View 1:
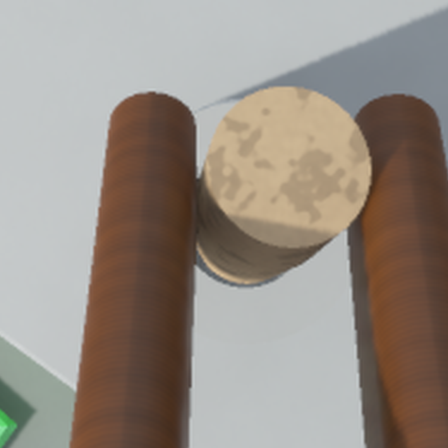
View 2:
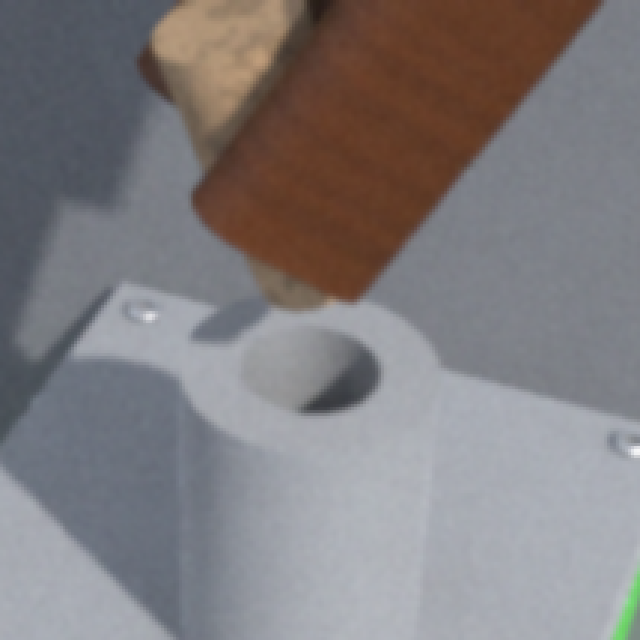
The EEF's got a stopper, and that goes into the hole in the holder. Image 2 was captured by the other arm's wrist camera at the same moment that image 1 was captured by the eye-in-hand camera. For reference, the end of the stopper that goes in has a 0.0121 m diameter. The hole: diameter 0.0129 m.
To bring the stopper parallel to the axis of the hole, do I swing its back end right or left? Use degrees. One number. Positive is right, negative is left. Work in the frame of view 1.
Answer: -8
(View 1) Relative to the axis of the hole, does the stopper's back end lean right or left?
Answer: right
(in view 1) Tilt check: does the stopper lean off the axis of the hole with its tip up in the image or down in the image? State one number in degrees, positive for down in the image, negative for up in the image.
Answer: +17
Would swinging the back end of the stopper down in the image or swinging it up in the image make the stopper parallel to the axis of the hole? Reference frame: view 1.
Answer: down
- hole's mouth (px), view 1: (245, 222)
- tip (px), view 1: (245, 232)
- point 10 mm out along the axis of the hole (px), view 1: (246, 232)
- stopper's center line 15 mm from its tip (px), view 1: (270, 195)
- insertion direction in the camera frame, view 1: [0.02, 0.04, 1.00]
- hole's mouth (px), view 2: (310, 369)
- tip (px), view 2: (315, 279)
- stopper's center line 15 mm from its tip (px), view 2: (264, 129)
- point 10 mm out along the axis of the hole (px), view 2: (315, 278)
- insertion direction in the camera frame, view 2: [-0.10, 0.68, 0.72]
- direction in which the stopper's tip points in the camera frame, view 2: [0.22, 0.69, 0.69]
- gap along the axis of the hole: 10.0 mm
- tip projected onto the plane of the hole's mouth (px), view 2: (311, 369)
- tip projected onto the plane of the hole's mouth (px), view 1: (245, 222)
